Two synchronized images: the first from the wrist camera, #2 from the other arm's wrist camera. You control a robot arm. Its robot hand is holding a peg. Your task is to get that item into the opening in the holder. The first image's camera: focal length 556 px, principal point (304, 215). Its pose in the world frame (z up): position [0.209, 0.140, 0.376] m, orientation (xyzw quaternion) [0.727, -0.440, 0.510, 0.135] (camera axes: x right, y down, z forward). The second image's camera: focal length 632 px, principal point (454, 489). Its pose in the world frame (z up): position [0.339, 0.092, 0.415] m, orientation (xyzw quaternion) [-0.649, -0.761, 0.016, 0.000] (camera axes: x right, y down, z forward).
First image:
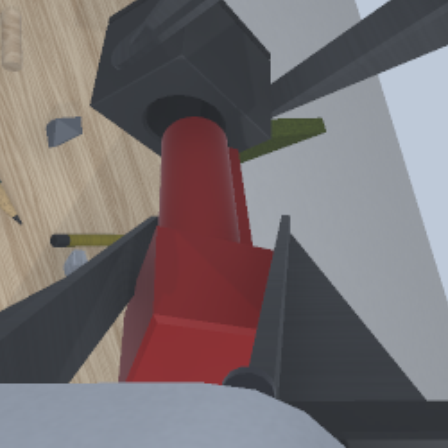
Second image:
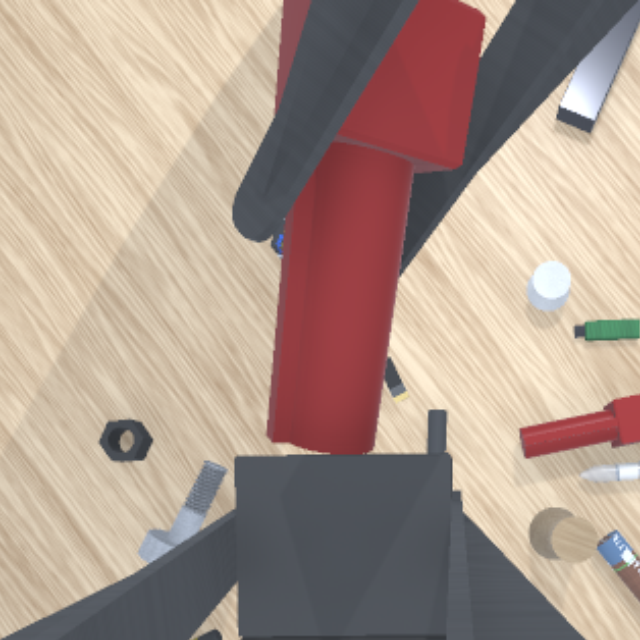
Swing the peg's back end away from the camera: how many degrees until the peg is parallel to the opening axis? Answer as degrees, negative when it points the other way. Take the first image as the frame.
19

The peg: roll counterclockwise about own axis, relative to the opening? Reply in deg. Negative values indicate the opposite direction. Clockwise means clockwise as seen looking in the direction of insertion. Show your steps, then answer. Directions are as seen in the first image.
Across its leading end, its midline runs from (157, 135) to (230, 155)
Matched to the opening, that would run from (169, 119) to (218, 168)
So it's rolled about 32° counterclockwise
Final answer: 32

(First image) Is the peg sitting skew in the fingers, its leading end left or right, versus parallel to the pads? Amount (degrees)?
Left, 10°

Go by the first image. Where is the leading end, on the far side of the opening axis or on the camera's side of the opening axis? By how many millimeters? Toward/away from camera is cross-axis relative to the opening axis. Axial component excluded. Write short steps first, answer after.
The first image: leading end at (195, 145), opening at (184, 124)
The second image: leading end at (329, 441), opening at (357, 456)
Let g be the gap along the axis, d the offset away from the first image's camera, and s the offset to the right in the first image
s ≈ 3.7 mm
In the first image it looks 6.0 mm out along the axis: 0.76 g + 0.65 d - 0.01 s = 6.0
In the second image it looks 3.5 mm out along the axis: 1.0 g - 0.02 d + 0.02 s = 3.5
Solving: g = 3.5 mm, d = 5.2 mm
Final answer: Far side, 5.2 mm
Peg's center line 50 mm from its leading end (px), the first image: (200, 256)
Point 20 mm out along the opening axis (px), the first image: (179, 177)
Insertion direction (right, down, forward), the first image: [-0.04, -0.85, 0.53]
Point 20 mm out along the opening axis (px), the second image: (355, 365)
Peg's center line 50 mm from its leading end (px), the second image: (358, 198)
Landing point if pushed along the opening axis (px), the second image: (329, 457)
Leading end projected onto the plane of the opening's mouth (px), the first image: (195, 136)
